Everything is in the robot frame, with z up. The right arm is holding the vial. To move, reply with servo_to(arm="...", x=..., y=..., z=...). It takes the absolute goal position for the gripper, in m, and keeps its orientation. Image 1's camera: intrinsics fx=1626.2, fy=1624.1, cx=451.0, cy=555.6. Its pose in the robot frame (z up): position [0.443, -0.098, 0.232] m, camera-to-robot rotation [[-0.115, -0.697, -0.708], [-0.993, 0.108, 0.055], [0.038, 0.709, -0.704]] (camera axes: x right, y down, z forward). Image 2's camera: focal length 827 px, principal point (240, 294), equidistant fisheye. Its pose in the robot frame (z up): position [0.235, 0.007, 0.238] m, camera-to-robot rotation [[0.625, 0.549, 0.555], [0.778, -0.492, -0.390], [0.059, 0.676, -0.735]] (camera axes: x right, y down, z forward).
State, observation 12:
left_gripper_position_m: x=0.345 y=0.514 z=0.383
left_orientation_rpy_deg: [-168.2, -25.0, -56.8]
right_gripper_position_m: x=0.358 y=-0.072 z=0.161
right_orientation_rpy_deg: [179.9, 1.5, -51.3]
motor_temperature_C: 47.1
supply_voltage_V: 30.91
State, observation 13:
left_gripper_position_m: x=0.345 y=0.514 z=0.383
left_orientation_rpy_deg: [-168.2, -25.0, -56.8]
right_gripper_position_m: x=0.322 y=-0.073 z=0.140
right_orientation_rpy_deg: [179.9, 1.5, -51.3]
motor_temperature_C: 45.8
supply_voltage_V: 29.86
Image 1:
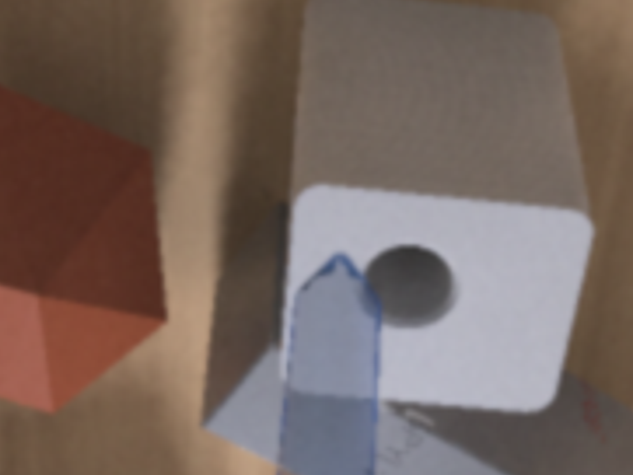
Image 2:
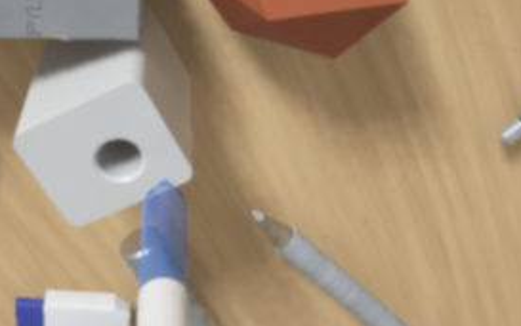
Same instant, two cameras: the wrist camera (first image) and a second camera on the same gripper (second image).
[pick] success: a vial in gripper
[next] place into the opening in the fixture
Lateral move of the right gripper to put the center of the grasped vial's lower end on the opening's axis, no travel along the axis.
servo_to(arm="right", x=0.312, y=-0.080, z=0.140)
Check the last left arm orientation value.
[-168.2, -25.0, -56.8]
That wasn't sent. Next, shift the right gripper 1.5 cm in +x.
servo_to(arm="right", x=0.337, y=-0.073, z=0.140)
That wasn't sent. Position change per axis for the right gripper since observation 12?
x=-0.036 y=-0.001 z=-0.021
